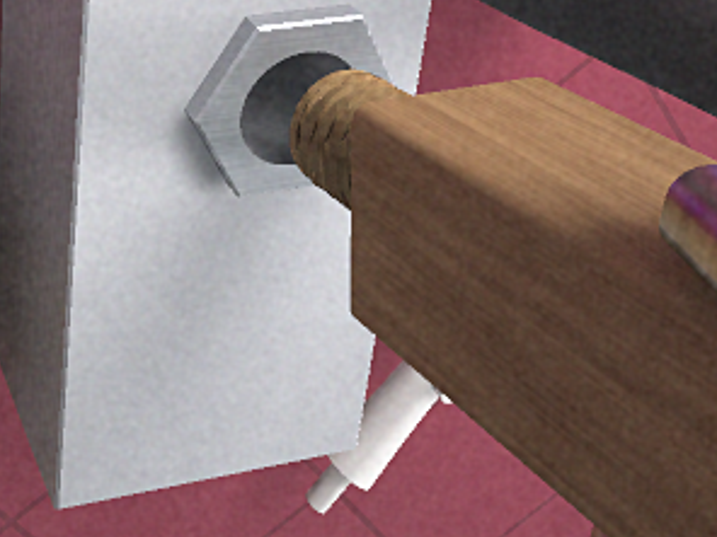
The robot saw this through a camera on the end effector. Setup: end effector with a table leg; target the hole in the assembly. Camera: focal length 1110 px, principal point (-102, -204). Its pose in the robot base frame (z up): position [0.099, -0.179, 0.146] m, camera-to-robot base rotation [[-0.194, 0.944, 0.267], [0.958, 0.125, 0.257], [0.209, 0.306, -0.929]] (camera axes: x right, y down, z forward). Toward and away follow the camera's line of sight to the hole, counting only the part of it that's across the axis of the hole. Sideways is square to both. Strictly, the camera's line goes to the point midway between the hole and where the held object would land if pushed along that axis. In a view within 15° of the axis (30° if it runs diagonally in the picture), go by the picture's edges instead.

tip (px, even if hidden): (341, 127)
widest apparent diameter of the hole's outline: 131 px
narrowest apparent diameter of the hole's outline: 99 px
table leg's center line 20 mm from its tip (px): (456, 201)
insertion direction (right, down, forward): [-0.21, -0.31, 0.93]
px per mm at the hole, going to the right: 7.7
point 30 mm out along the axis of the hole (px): (457, 272)
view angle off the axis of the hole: 46°
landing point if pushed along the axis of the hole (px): (319, 104)
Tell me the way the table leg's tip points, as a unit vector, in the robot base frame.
[0.19, 0.01, -0.98]
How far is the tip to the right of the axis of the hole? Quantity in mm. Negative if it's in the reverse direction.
2.2
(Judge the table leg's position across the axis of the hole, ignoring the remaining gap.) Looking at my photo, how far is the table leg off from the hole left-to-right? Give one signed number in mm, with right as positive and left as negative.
+2.2 mm
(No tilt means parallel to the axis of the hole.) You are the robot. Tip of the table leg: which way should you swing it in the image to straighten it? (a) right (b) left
a
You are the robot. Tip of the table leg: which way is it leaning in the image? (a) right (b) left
b
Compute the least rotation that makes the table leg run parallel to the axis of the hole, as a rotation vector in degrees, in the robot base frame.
[-1, 11, 0]
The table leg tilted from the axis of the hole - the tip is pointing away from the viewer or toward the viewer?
away
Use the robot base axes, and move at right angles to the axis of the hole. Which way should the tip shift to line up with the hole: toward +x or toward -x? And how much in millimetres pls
+x, 0.9 mm
